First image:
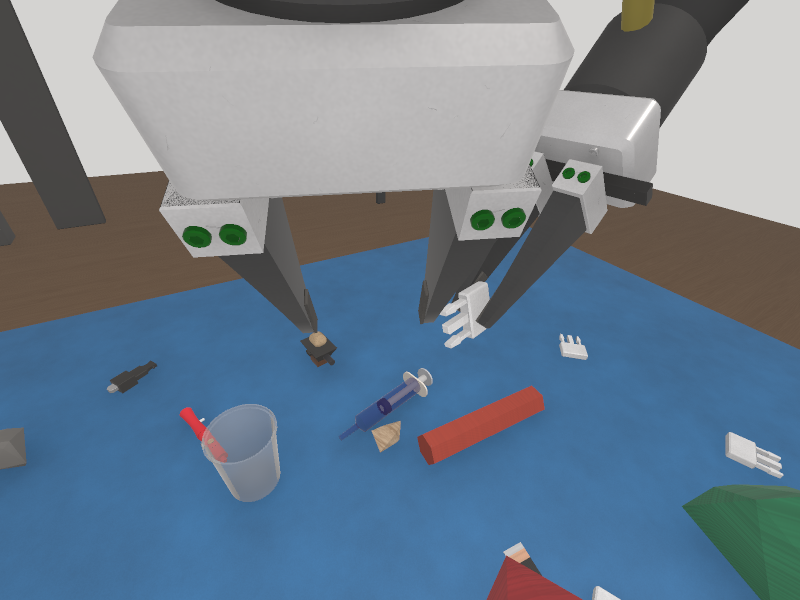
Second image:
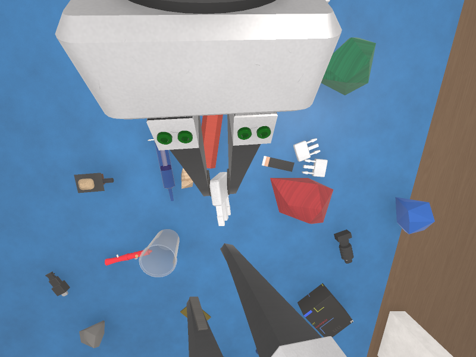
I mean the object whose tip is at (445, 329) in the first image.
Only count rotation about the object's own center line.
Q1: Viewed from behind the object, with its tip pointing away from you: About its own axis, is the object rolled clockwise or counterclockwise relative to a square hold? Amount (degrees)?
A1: clockwise, 18°
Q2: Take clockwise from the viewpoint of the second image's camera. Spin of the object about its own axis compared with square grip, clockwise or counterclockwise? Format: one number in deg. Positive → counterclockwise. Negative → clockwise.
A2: -18
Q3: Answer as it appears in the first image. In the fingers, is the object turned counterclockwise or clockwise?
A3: counterclockwise
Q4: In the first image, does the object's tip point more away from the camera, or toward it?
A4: toward
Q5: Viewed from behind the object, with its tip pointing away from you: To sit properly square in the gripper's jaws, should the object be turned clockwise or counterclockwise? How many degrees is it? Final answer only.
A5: counterclockwise, 18°
